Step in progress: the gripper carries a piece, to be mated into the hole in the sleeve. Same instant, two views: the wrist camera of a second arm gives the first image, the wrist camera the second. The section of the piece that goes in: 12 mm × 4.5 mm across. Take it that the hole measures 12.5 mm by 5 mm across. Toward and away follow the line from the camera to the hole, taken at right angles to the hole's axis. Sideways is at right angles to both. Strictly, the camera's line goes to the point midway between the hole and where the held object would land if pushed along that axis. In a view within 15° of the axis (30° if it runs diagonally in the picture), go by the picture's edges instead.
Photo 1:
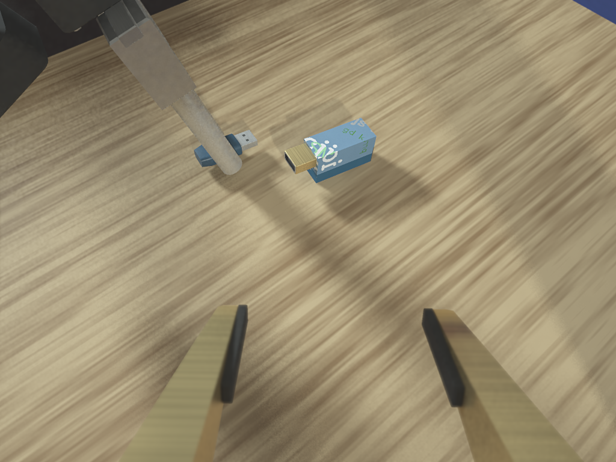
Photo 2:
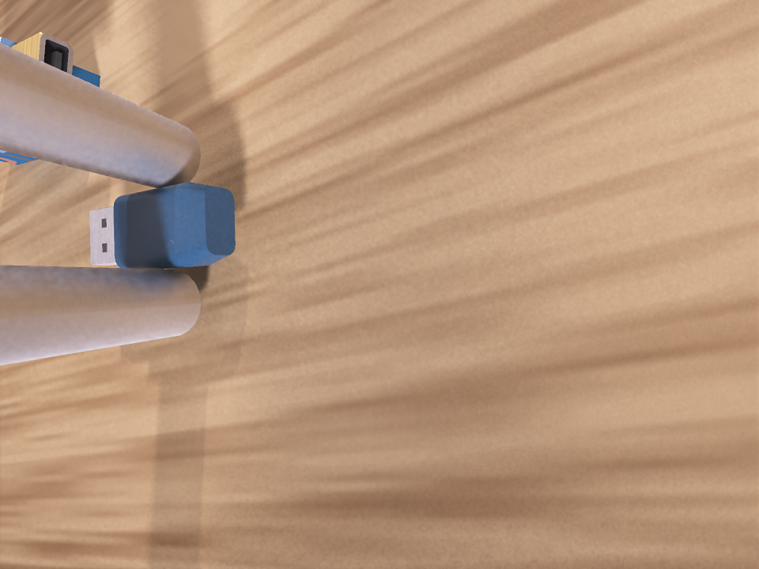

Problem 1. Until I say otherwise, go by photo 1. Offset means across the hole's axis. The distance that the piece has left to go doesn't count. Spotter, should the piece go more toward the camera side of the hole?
Yes
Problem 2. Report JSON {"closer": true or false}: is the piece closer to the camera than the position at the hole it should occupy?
{"closer": false}
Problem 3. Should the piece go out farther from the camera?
No
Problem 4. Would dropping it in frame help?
Yes
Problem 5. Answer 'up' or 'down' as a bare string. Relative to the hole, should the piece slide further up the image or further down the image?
down
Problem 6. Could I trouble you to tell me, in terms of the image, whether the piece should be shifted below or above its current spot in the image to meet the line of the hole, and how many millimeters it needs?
Below, 22.8 mm
